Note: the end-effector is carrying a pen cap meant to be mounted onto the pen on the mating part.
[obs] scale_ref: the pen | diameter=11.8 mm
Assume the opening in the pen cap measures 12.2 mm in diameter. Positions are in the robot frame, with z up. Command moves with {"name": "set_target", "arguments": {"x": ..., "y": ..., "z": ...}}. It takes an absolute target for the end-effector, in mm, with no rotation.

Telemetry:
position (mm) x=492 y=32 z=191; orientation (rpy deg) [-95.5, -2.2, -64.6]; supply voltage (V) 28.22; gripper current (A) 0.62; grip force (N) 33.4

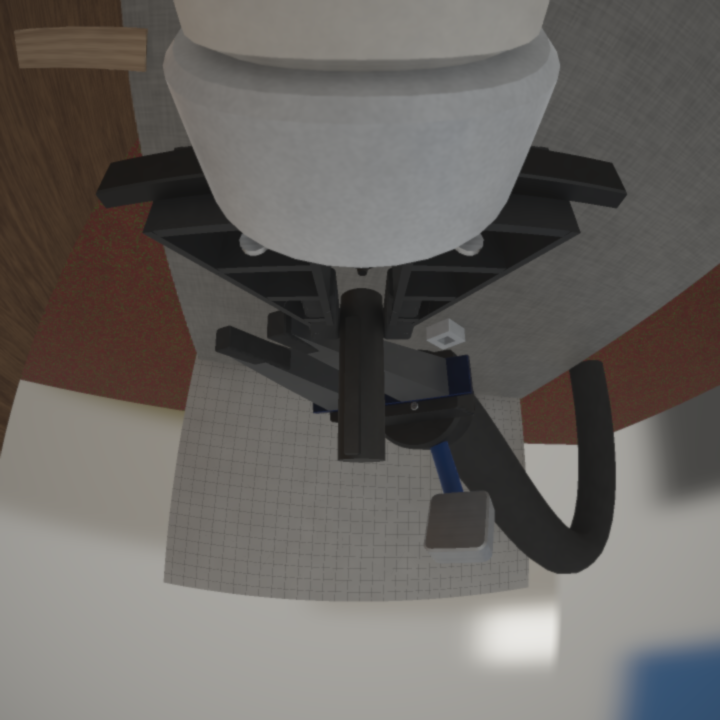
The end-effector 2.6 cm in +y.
{"name": "set_target", "arguments": {"x": 492, "y": 58, "z": 191}}
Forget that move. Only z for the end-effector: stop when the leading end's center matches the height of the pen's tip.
{"name": "set_target", "arguments": {"x": 492, "y": 32, "z": 180}}
